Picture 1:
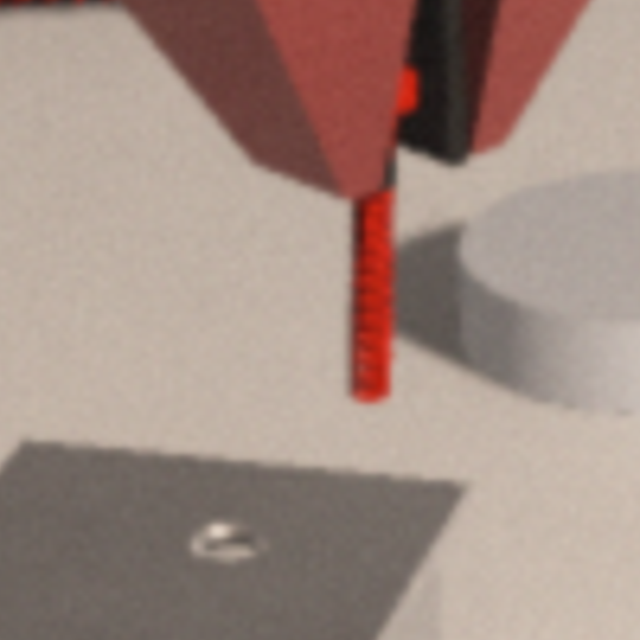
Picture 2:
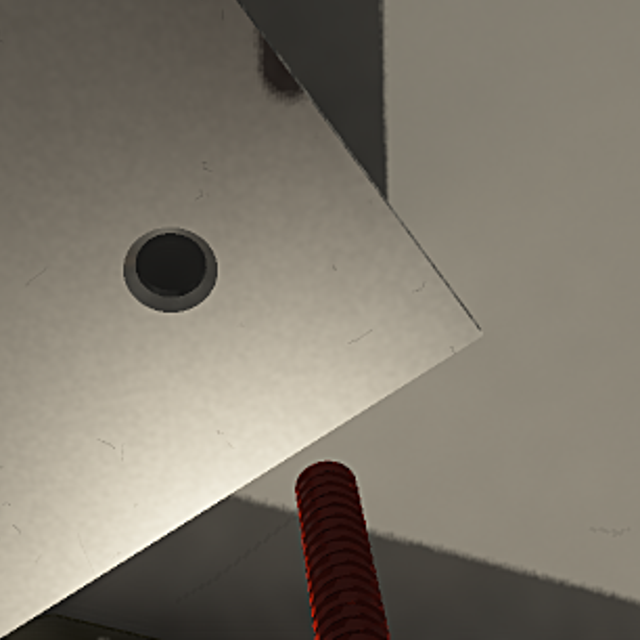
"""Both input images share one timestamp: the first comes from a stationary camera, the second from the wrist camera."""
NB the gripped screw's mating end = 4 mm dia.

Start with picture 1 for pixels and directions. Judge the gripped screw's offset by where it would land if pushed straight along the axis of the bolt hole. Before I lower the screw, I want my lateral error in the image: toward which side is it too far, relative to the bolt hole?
The right.

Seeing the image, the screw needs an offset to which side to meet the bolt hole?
The left

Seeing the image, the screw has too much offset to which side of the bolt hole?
The right

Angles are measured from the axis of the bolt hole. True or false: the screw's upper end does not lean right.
false

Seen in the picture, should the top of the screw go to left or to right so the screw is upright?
left
